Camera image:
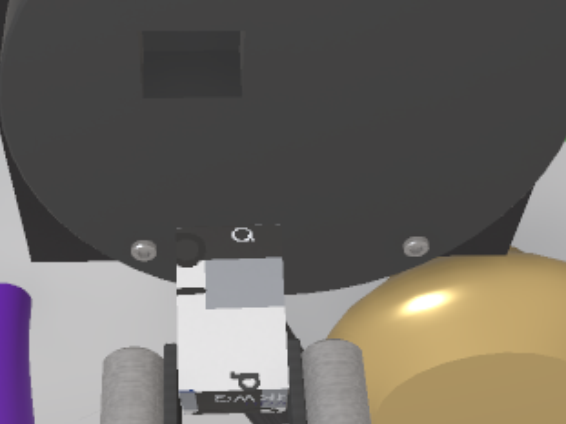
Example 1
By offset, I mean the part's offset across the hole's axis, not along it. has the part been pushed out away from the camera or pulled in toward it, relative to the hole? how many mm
pushed out away from the camera, 1 mm
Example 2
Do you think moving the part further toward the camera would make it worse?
No
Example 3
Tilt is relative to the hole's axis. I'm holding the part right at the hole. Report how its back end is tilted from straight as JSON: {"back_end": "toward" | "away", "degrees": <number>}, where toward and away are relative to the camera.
{"back_end": "away", "degrees": 14}
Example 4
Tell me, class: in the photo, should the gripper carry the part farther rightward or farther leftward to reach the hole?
It should carry it farther leftward.
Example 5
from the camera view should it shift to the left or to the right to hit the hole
to the left
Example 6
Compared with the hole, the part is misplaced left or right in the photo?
Right
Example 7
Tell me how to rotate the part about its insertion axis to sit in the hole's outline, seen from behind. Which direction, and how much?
Clockwise, 2 degrees
